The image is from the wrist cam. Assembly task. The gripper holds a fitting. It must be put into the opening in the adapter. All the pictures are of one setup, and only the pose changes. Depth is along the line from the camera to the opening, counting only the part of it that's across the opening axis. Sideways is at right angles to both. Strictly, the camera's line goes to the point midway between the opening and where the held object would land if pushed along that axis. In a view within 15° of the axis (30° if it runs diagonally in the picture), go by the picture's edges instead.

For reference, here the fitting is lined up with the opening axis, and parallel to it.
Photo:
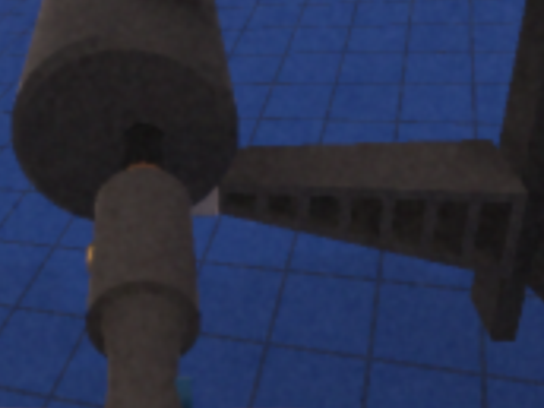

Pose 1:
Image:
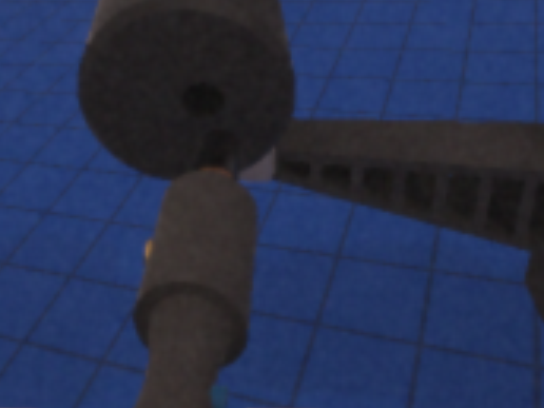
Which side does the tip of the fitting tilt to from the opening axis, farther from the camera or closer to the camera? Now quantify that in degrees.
0°
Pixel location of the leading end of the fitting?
[220, 146]
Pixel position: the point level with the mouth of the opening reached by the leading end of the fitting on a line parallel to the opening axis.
[220, 117]

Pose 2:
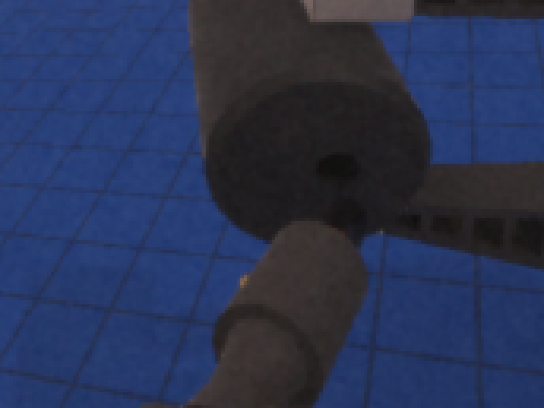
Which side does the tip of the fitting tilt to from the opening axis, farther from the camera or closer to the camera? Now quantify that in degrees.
22° farther
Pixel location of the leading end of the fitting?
[348, 217]
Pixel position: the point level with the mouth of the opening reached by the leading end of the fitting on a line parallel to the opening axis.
[336, 184]

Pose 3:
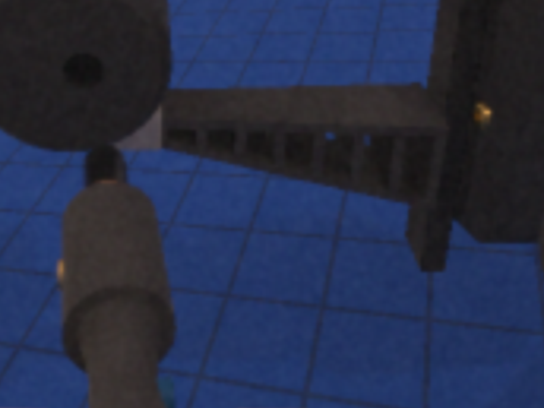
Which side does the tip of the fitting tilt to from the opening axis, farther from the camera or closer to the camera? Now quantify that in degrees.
4° farther
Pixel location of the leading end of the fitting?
[104, 162]
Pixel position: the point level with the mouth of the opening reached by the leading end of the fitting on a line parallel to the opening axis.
[107, 113]

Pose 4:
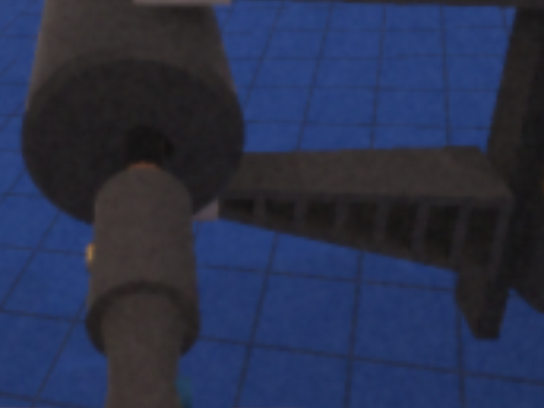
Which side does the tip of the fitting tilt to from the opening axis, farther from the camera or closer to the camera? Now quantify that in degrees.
0°
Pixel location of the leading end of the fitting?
[143, 142]
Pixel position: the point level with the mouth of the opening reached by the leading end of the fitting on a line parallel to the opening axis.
[142, 135]

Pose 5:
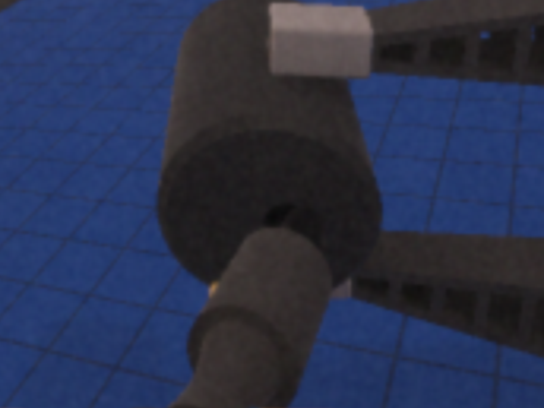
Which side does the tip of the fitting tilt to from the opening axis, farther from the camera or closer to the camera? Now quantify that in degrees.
13° farther
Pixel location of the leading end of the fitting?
[306, 226]
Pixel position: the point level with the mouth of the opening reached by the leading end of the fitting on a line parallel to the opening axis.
[304, 211]
